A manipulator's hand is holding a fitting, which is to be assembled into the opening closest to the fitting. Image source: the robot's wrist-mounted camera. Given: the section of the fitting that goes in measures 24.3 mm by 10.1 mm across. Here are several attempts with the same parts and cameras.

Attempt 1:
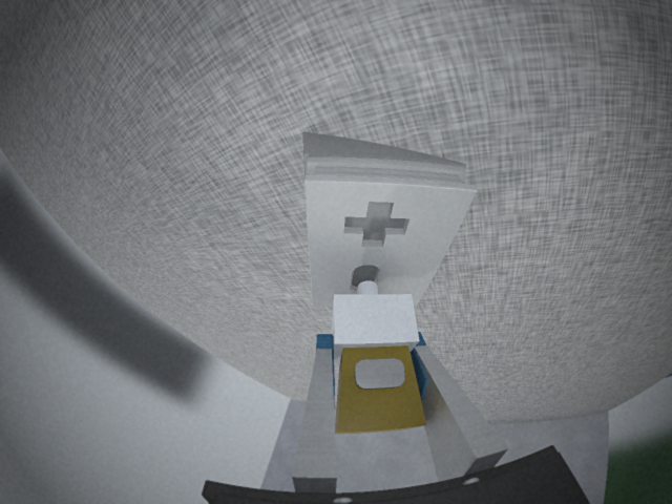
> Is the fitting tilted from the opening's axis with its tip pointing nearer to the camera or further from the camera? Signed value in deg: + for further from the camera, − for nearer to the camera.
0

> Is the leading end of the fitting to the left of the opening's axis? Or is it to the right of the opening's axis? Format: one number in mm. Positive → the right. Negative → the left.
0.0
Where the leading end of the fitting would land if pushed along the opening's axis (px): [364, 280]
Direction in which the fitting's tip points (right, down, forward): [-0.01, -0.78, 0.62]

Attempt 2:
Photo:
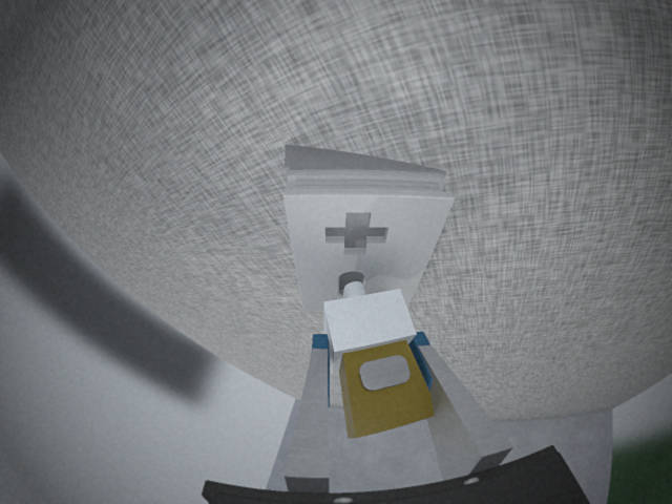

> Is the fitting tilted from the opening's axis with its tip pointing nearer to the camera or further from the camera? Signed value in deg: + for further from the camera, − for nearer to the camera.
-1

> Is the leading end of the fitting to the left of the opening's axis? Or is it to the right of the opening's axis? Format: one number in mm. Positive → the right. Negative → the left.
0.3
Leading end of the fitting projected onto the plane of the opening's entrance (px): [351, 280]
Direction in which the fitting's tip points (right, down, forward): [-0.20, -0.77, 0.60]

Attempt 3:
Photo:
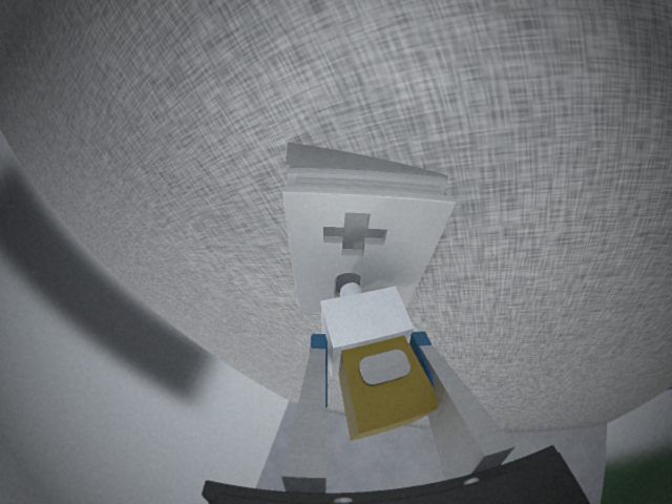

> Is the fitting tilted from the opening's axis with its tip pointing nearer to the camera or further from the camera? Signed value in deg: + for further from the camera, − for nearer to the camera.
3

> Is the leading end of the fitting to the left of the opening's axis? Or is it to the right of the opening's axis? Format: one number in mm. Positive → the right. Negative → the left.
0.4
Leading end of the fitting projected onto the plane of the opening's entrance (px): [348, 285]
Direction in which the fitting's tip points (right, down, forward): [-0.24, -0.72, 0.66]

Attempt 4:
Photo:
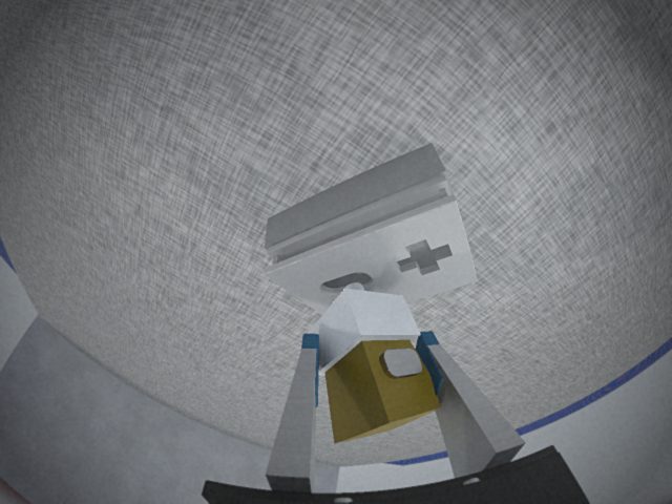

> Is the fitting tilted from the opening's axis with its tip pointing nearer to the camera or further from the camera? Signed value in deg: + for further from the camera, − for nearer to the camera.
4

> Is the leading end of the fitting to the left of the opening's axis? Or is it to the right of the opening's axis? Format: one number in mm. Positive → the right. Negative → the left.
0.2
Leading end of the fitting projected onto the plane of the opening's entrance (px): [346, 289]
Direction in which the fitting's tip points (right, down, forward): [-0.24, -0.71, 0.66]
